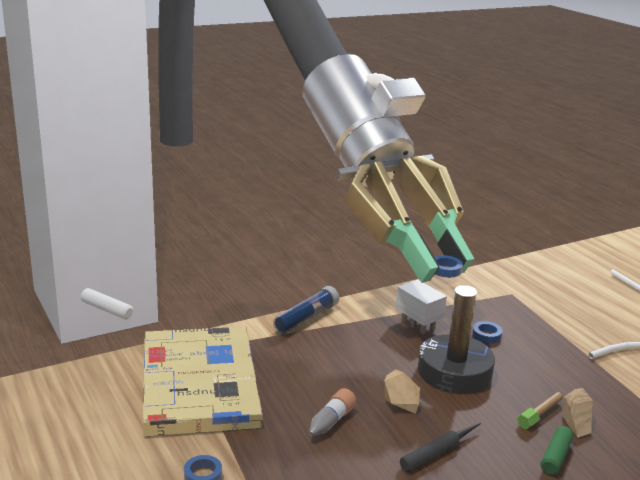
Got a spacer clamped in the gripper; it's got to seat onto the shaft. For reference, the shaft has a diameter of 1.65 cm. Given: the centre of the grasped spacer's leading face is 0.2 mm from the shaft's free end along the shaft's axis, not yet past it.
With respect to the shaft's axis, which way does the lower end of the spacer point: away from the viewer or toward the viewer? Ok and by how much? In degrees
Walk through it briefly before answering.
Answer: Lower end at (445, 270)
10 mm back along its center line: (447, 259)
If it were straight, that would be at (447, 259)
The difference has a component of 0.0 px away from the viewer
At about 0.54 px/mm, that's 0.0 / 0.54 = 0.0 mm
Its upper end leans asin(0.0 / 10) = 0° that way
Final answer: 0°
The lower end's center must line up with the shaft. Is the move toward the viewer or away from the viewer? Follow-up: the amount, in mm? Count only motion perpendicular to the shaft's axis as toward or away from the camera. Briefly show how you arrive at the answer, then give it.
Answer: Lower end at (445, 270), shaft at (465, 290)
Gap along the axis ≈ 0.2 mm
Pushed straight on, it lands at (445, 270)
Its miss has a component of 17.2 px away from the viewer
Scale that way ≈ 0.57 px/mm
Offset = 17.2 / 0.57 = 30.2 mm
Final answer: toward, 30.2 mm
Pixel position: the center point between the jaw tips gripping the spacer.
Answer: (447, 270)
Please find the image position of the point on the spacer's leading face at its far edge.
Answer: (446, 263)
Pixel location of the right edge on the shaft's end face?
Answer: (476, 292)
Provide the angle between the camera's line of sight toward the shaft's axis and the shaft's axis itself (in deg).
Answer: 62°
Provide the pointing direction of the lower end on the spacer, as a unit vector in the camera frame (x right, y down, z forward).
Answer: [-0.05, 0.90, 0.43]
